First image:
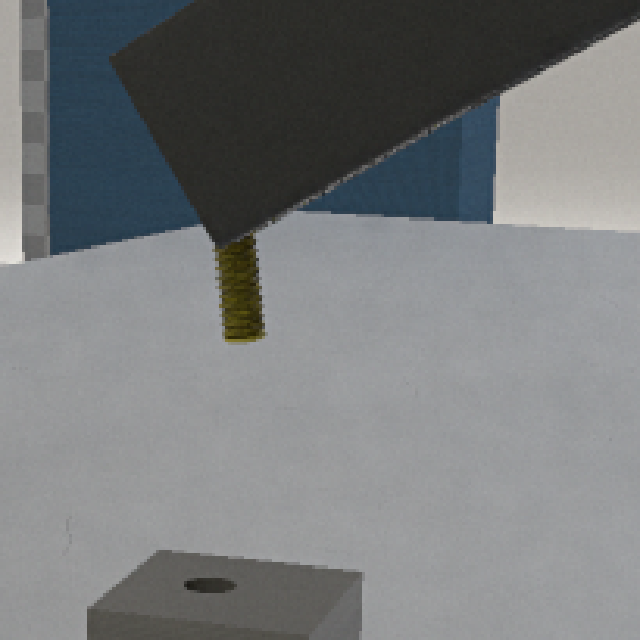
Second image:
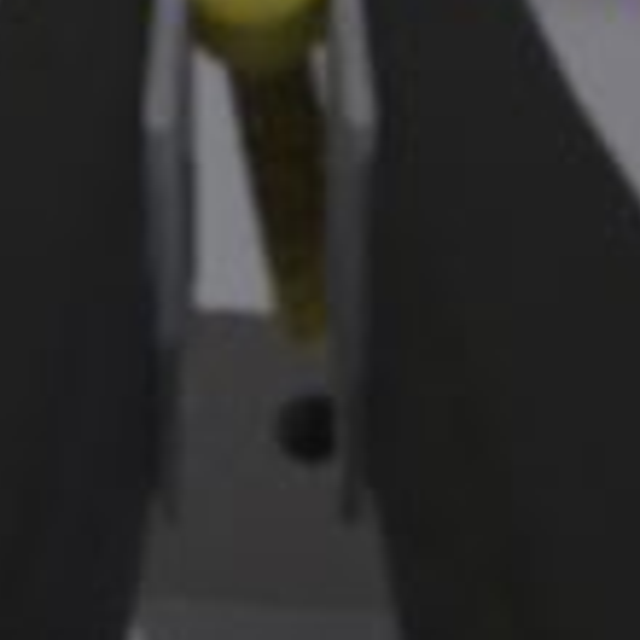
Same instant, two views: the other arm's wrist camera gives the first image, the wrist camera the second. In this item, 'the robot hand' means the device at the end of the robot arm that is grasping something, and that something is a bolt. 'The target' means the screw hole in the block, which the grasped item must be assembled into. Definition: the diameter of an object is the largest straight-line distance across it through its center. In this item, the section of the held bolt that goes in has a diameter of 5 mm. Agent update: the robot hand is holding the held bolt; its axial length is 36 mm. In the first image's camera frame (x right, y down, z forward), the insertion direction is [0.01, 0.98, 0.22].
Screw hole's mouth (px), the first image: (210, 585)
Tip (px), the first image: (244, 338)
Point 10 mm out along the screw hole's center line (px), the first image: (211, 500)
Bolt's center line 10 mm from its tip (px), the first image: (235, 249)
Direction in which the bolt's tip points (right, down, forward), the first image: [0.13, 0.96, 0.25]
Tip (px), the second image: (314, 314)
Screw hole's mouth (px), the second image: (313, 428)
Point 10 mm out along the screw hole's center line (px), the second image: (310, 379)
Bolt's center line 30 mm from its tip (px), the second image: (263, 26)
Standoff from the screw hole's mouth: 28.6 mm
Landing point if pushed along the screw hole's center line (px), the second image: (320, 468)
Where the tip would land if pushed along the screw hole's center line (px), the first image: (240, 586)
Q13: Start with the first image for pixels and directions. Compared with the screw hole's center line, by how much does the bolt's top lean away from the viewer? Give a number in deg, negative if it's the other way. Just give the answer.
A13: -3
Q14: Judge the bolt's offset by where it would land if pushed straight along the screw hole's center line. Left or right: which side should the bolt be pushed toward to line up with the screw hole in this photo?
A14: left
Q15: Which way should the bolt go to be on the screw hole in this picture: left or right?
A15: left
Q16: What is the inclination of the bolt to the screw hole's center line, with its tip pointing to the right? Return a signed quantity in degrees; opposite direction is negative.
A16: +7
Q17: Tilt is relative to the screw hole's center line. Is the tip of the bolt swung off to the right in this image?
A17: Yes.
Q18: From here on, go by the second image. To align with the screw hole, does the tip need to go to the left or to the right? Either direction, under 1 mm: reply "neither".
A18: neither
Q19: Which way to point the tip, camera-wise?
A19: Away from the camera.
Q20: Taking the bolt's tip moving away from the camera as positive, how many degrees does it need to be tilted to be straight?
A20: 6°
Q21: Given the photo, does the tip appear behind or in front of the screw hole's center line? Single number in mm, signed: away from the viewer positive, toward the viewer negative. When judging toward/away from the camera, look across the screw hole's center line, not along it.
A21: -3.4
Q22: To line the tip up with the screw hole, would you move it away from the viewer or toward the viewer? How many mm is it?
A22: Away, 3.4 mm
